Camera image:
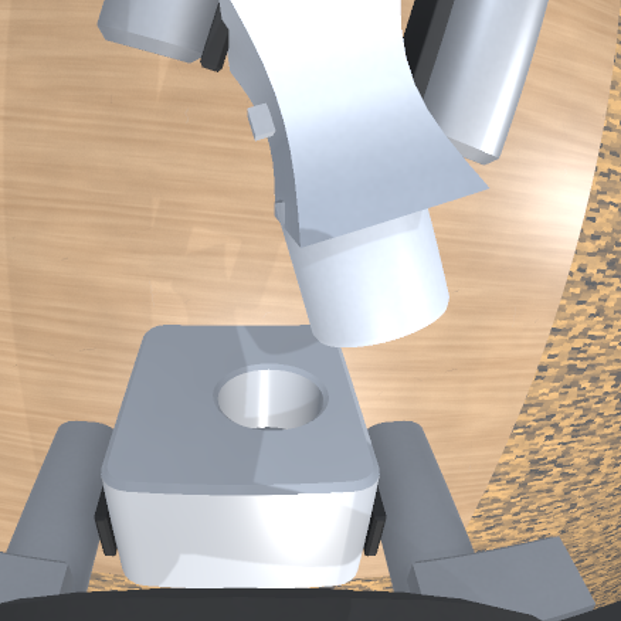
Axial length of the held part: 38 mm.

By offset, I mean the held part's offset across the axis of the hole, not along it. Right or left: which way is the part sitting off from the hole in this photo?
right
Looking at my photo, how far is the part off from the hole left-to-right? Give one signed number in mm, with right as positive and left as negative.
+15 mm
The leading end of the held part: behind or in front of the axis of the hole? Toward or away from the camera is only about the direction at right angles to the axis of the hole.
In front
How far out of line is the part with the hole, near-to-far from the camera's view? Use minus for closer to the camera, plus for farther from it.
-15 mm
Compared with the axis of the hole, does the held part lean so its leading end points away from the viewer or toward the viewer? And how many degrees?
Toward, 10°
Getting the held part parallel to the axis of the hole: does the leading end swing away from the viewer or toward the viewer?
Away
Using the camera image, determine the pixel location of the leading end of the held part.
x=381, y=318
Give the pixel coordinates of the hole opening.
x=270, y=394
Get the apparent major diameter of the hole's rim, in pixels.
106 px
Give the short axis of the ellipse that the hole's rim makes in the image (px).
61 px
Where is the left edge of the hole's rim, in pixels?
x=218, y=389
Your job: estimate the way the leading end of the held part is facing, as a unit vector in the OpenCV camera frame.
[0.29, 0.95, 0.08]
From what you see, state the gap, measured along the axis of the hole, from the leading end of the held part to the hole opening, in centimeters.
2.3 cm
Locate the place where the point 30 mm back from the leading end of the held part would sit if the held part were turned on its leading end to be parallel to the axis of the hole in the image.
x=401, y=68
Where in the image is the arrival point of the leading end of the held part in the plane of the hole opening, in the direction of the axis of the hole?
x=361, y=458
